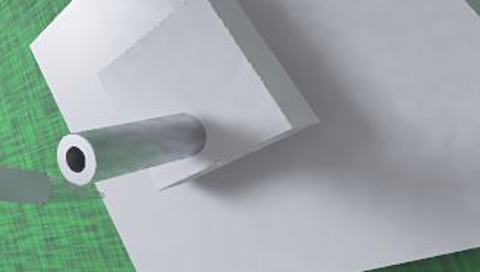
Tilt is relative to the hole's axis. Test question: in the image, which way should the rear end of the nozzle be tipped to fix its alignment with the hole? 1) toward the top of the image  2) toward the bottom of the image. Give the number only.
2
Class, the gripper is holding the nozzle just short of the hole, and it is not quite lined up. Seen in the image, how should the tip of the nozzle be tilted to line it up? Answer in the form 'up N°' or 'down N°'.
up 13°
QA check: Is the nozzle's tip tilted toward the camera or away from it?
The tip is tilted 13° away from the camera.
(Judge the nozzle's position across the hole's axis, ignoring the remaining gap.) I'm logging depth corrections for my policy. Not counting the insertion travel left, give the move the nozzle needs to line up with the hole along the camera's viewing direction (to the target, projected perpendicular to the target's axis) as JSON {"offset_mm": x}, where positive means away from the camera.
{"offset_mm": 16}
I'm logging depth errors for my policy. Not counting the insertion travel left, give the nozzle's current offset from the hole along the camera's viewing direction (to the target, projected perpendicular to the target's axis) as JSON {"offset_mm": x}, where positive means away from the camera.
{"offset_mm": -16}
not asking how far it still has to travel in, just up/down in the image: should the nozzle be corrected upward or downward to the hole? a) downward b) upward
b
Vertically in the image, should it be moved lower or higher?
Higher
